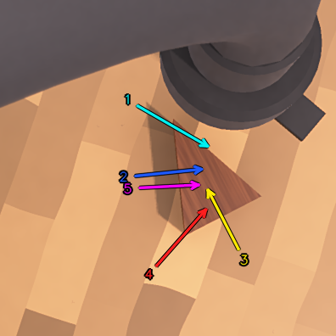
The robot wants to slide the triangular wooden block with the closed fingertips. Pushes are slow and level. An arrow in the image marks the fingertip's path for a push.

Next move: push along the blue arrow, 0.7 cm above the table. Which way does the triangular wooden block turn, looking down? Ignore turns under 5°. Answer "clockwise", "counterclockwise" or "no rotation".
clockwise
